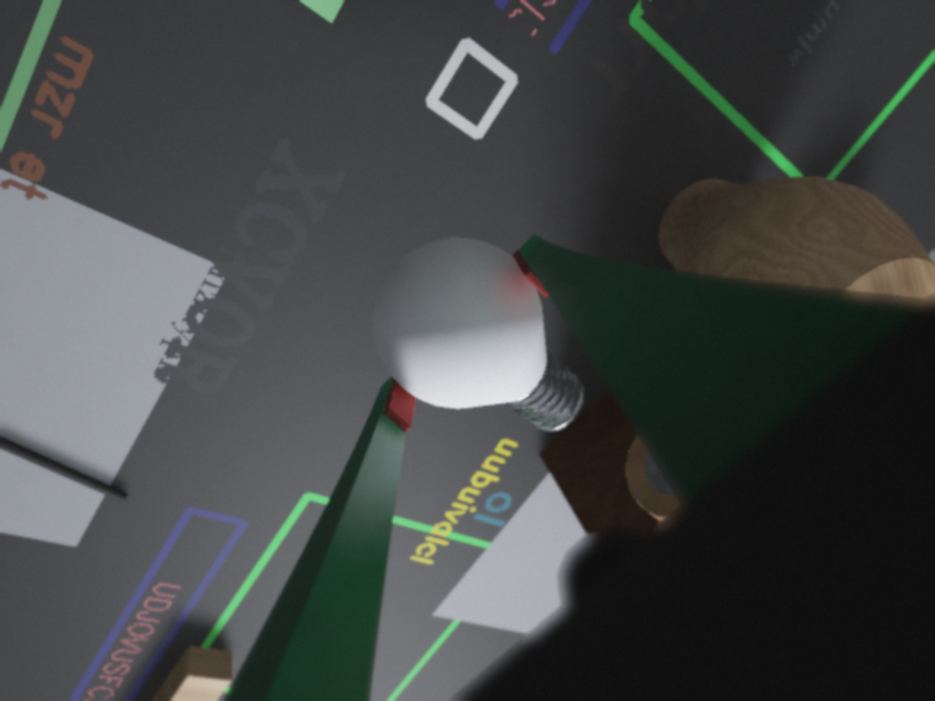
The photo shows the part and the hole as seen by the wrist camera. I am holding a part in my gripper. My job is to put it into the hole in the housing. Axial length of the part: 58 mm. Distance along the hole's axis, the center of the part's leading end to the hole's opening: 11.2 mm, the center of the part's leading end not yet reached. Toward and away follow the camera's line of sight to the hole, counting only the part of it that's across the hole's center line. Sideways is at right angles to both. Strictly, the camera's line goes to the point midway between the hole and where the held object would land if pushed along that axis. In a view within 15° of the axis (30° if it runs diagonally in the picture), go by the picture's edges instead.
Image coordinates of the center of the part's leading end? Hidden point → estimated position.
(558, 402)

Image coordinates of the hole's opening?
(680, 458)

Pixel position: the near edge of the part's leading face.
(574, 416)

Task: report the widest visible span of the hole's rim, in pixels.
80 px

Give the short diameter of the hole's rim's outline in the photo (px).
67 px

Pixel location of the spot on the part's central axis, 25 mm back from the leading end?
(497, 354)

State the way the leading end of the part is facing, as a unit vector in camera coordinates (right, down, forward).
[0.66, 0.51, 0.56]

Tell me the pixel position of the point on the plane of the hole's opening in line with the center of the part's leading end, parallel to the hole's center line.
(582, 421)

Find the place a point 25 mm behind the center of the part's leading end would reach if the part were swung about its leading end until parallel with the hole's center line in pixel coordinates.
(497, 354)

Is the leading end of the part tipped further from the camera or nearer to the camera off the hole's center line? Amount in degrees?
0 degrees

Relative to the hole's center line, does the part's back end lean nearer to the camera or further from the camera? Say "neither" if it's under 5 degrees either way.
neither

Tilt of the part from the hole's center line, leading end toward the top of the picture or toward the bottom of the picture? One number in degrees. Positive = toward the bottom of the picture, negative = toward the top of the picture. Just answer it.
0

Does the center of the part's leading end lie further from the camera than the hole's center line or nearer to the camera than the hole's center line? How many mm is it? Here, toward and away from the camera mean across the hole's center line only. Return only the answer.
Further, 30.9 mm
